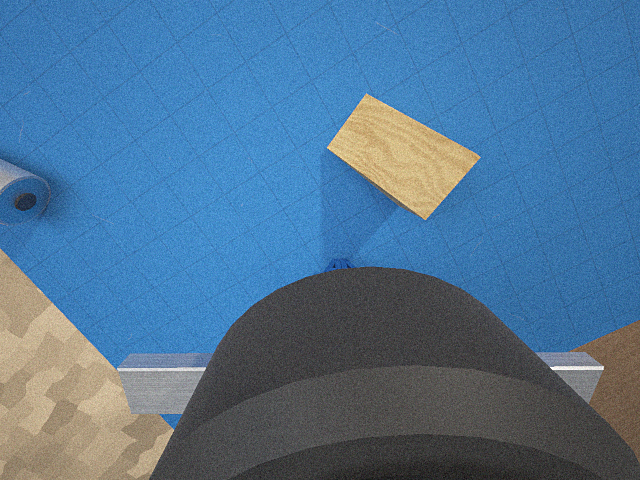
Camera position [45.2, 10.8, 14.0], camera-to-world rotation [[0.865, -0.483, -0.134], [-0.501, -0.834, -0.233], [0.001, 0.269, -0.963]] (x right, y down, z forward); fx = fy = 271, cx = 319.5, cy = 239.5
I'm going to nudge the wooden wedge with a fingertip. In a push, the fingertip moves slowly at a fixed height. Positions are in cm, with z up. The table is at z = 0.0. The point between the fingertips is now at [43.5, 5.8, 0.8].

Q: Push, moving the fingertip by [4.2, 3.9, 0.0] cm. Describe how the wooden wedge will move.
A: It slides, and turns clockwise by about 25° (seen from above).

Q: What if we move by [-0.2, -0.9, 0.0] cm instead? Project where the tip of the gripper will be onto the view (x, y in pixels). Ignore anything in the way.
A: [343, 282]

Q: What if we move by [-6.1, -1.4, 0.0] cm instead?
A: [257, 338]
